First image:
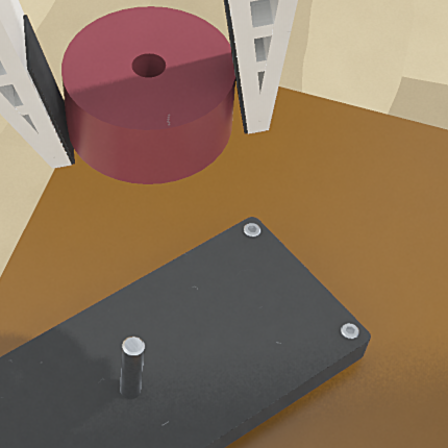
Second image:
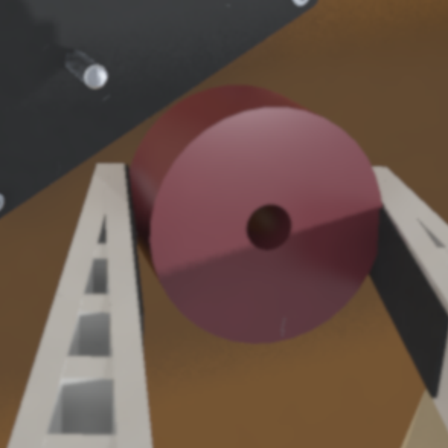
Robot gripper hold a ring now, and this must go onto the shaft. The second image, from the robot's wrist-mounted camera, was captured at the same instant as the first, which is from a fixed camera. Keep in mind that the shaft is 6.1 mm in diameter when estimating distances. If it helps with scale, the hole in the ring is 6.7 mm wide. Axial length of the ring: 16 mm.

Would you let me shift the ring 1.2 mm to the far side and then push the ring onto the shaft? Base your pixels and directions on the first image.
Not yet. Tilt the ring's tail end 3 degrees right, pivoting on its leading end. Then make that move, and guide it straight on.
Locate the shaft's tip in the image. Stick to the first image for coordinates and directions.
(133, 344)
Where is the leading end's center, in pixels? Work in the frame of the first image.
(149, 122)
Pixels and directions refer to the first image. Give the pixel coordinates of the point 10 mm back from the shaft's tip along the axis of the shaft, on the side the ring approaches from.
(135, 324)
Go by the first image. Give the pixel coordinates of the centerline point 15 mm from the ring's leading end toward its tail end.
(148, 68)
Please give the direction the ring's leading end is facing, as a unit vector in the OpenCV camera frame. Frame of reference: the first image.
[0.03, 0.57, 0.82]
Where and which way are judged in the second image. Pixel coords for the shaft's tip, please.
(96, 77)
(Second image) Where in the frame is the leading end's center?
(231, 190)
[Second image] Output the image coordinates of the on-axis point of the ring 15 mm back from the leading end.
(266, 225)
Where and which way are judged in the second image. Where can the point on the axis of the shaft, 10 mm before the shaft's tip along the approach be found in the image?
(106, 85)
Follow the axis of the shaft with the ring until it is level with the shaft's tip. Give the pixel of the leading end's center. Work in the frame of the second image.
(95, 81)
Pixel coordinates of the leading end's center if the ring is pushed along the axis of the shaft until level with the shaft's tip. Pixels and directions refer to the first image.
(133, 348)
